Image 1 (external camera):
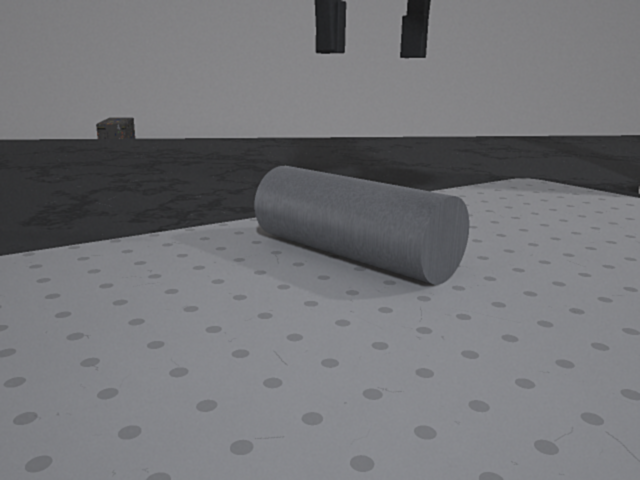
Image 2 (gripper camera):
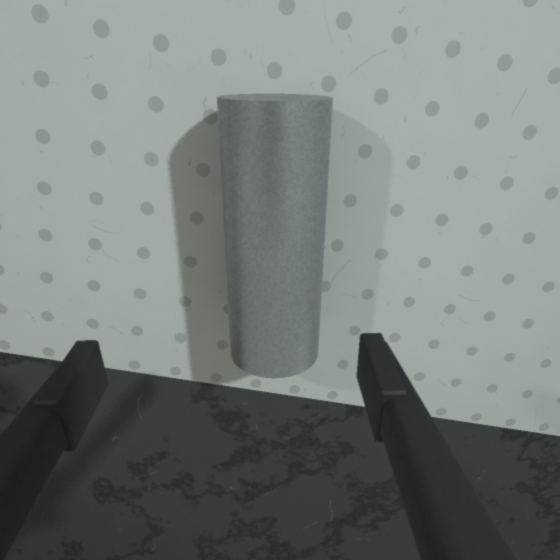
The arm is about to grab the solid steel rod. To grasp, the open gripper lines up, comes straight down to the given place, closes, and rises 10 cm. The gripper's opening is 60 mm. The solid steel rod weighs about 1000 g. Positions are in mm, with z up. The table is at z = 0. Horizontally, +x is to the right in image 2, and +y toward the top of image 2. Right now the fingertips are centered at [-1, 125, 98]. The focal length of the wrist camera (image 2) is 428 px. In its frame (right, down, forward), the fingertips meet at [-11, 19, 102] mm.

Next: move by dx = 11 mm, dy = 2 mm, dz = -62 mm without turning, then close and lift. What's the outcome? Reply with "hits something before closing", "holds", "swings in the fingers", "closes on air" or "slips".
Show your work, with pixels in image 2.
Open fingertips: [190, 251] and [355, 247]
Their height above the table: 36 mm
Way in: clear.
The fingers overlap it by 4 mm from their tips.
They meet a corner or a slope.
That's too steep for friction to hold.
Answer: slips

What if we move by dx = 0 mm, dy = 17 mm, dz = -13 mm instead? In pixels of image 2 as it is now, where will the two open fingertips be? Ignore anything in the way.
[110, 272] and [353, 266]

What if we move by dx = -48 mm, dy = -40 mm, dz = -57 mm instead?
[48, 356] and [201, 352]

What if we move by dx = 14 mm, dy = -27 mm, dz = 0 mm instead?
[175, 443] and [400, 436]

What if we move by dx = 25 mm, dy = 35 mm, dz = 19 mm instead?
[181, 258] and [548, 250]

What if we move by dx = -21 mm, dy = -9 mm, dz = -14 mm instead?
[49, 359] and [269, 353]

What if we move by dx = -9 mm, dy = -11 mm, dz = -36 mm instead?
[119, 322] and [305, 317]
